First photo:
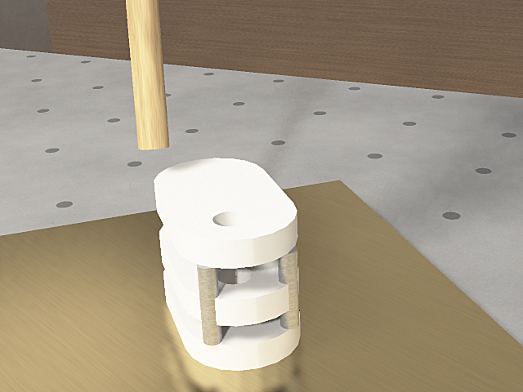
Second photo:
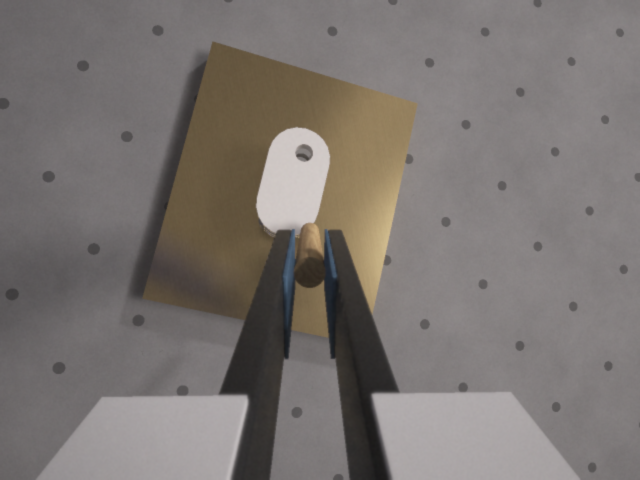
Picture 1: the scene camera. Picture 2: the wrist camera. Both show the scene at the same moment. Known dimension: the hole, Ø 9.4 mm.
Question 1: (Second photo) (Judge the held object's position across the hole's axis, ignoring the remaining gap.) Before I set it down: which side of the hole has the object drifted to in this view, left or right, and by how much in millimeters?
Right, 2 millimeters

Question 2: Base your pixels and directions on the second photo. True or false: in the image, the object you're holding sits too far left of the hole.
False

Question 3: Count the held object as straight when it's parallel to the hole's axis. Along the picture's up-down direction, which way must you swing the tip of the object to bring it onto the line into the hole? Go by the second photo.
Downward

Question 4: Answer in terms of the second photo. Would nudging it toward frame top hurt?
No

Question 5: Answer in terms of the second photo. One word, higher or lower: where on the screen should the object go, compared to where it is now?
higher

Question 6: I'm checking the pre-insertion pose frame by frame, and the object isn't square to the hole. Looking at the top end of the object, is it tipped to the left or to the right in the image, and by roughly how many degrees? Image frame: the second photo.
To the left, about 6°
